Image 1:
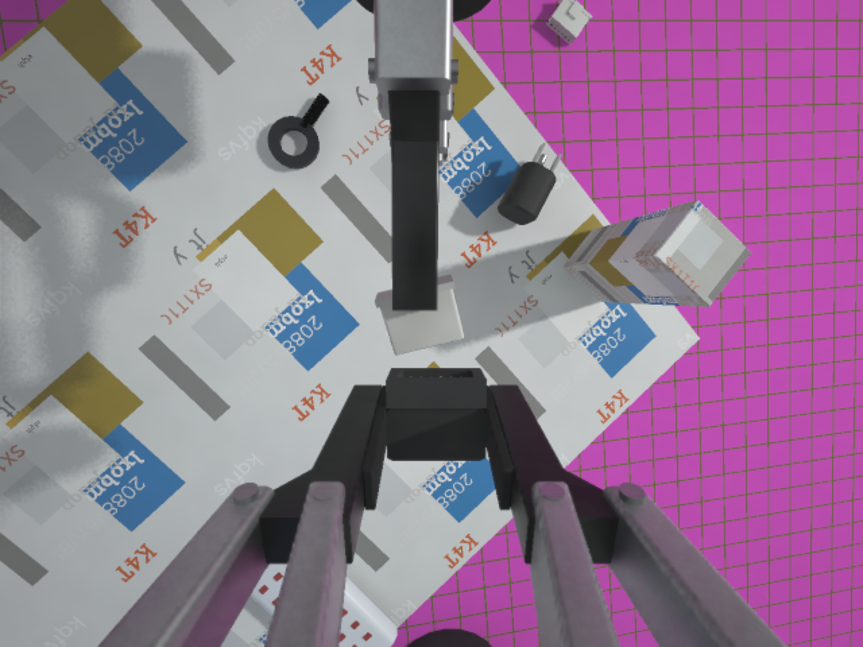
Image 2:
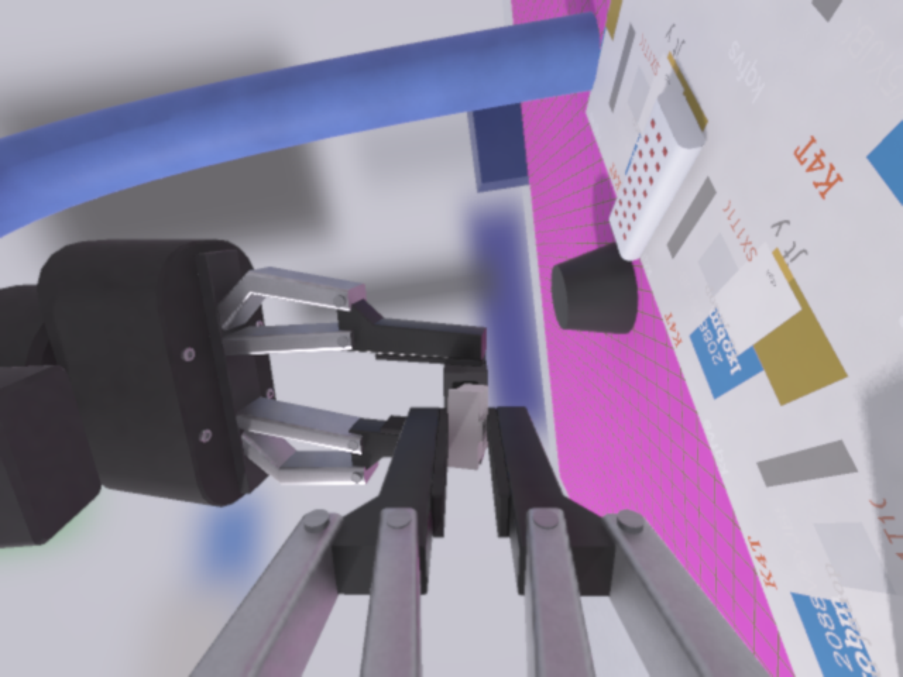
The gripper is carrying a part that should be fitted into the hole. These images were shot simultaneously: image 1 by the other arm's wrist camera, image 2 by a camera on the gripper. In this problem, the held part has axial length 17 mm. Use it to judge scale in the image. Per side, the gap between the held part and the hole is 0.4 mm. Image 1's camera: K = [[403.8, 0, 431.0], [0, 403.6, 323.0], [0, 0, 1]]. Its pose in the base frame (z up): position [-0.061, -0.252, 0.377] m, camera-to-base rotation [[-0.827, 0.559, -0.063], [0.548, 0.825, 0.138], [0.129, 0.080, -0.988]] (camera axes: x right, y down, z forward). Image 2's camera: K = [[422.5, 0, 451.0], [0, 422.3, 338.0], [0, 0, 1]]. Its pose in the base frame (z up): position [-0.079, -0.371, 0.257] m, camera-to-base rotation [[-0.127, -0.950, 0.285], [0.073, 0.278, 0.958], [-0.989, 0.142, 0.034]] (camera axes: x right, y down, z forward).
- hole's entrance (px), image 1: [436, 373]
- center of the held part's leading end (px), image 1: [429, 342]
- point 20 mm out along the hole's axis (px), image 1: [436, 305]
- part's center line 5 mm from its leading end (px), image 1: [424, 326]
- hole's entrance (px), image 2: [465, 410]
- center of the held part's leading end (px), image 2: [475, 416]
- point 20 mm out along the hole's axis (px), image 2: [466, 440]
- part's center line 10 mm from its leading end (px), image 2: [468, 423]
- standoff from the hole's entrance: 8.9 mm
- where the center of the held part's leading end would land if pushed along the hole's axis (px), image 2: [474, 404]
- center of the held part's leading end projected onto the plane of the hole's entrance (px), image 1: [429, 371]
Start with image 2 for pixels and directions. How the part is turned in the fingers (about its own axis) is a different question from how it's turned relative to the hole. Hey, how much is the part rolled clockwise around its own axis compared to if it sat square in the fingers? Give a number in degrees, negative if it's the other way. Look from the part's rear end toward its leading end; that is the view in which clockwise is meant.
2
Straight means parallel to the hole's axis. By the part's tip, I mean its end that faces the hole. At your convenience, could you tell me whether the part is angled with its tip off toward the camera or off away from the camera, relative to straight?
Away
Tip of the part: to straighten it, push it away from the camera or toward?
Toward
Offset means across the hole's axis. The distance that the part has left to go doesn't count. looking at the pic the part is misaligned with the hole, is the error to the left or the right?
to the right
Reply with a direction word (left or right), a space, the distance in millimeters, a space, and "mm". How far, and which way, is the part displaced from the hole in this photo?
right 3.0 mm
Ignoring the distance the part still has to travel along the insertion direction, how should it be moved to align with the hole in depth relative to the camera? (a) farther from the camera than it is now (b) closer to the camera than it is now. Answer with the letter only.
a
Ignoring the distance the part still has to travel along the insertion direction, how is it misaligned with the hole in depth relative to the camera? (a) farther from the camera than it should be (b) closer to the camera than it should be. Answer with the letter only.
b
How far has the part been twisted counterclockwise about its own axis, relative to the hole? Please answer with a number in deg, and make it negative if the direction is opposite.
0
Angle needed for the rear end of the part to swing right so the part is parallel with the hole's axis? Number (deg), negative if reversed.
13
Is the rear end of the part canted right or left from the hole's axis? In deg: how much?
left, 13°
